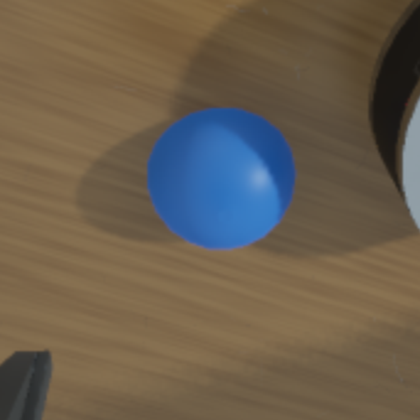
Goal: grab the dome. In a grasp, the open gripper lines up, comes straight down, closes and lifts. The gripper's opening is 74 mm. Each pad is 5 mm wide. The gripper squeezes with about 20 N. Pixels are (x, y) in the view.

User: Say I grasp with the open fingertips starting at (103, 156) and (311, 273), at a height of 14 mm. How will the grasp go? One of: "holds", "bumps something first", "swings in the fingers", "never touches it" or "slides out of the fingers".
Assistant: slides out of the fingers
